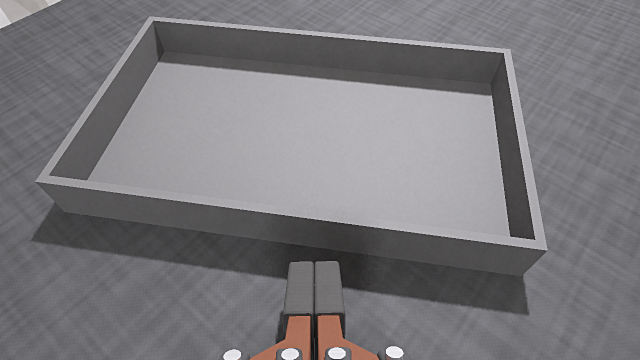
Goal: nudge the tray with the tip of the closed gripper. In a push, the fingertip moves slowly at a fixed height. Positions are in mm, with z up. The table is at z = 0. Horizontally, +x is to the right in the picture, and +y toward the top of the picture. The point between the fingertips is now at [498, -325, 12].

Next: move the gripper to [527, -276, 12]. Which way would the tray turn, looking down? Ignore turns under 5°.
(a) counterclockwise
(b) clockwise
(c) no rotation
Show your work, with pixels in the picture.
The push goes from [314, 283] to [377, 183].
In the picture, it goes mostly up.
The center of mass is at [304, 131]. Projected to the push's height, it's at [304, 125].
The push's line passes right of the center of mass.
Pushing up, right of the center of mass, turns it counterclockwise.
Answer: a

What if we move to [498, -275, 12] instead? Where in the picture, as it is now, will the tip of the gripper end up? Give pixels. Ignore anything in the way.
[315, 182]

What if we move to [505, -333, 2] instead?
[332, 312]
